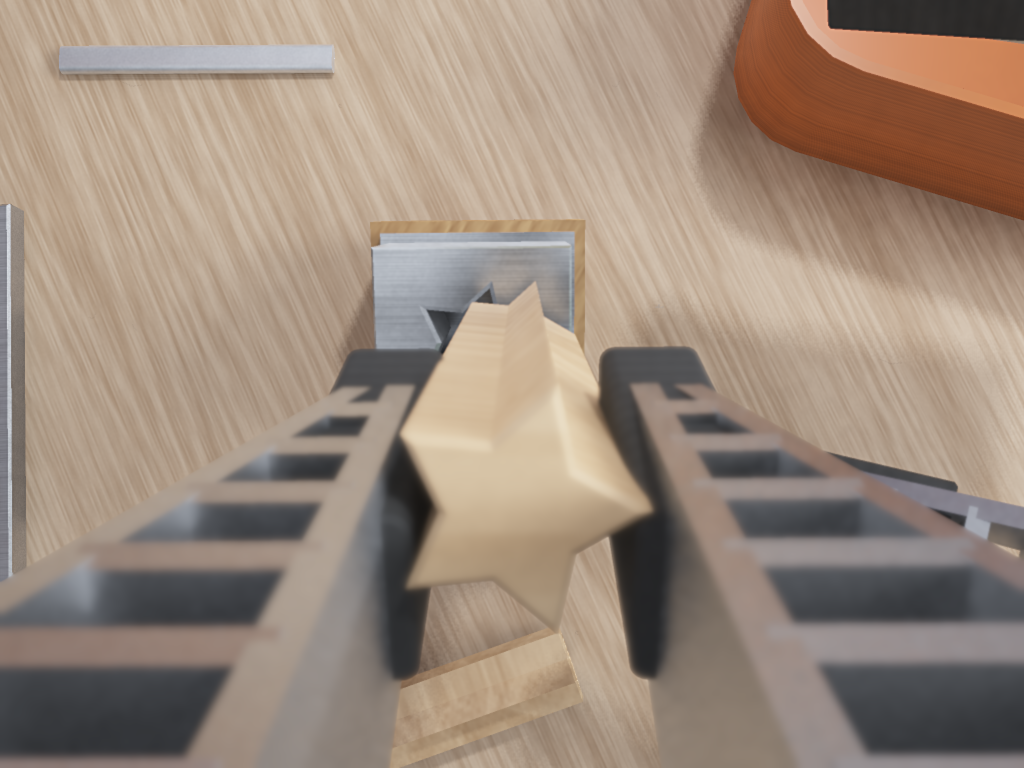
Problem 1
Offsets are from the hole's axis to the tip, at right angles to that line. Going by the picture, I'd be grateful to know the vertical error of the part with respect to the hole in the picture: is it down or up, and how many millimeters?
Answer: Up, 3 mm
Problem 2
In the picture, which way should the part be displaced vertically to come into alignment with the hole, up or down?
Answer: Down
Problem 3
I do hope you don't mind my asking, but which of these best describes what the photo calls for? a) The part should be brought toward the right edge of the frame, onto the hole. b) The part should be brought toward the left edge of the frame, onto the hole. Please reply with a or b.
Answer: b
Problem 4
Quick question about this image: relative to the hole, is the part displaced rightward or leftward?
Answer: It's displaced rightward.
